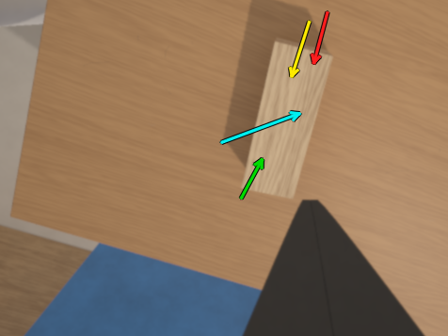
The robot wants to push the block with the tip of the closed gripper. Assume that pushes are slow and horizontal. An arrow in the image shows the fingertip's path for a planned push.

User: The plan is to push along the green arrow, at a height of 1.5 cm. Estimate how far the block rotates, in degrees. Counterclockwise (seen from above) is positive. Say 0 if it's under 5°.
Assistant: 0
